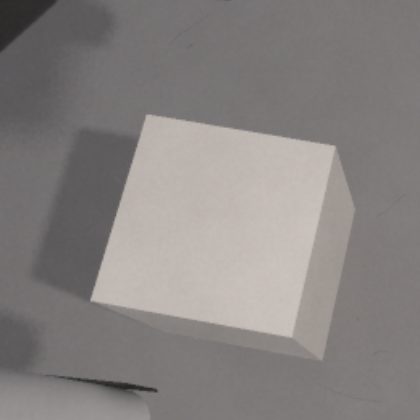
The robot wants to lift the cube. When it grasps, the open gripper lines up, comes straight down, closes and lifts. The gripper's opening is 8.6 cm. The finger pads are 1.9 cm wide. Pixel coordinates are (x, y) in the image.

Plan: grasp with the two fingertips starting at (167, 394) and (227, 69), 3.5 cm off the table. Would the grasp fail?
No
